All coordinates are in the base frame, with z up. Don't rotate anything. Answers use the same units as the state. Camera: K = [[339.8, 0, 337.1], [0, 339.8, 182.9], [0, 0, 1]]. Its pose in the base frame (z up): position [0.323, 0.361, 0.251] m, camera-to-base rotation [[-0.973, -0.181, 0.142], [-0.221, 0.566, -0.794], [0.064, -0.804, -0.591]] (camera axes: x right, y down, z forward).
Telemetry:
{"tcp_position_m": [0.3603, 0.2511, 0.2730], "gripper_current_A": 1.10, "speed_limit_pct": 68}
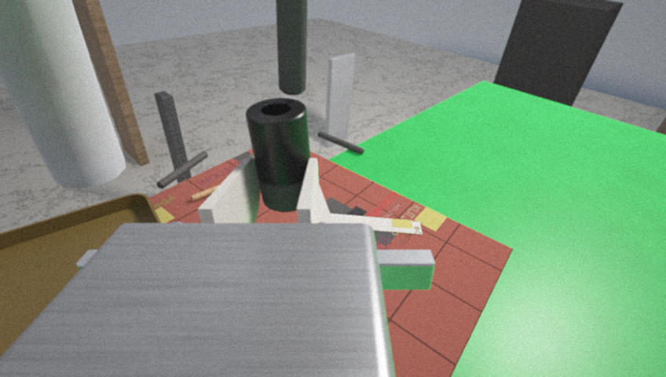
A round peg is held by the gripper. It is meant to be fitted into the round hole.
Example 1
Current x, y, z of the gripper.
[0.3603, 0.2511, 0.2730]
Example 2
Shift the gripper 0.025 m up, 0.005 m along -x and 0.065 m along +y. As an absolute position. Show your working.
Now at [0.3603, 0.2511, 0.2730]
Move by [-0.0050, 0.0650, 0.0250]
x: 0.3603 - 0.0050 = 0.3553
y: 0.2511 + 0.0650 = 0.3161
z: 0.2730 + 0.0250 = 0.2980
So: [0.3553, 0.3161, 0.2980]
